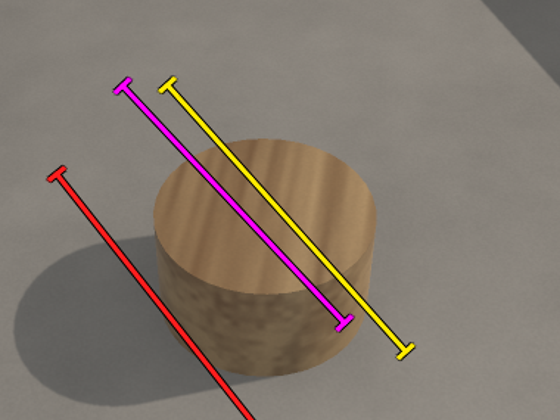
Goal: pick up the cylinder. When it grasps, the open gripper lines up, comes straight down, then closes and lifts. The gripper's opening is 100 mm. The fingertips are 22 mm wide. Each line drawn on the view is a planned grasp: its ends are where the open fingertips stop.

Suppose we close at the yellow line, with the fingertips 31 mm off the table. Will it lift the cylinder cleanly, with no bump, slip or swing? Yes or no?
No
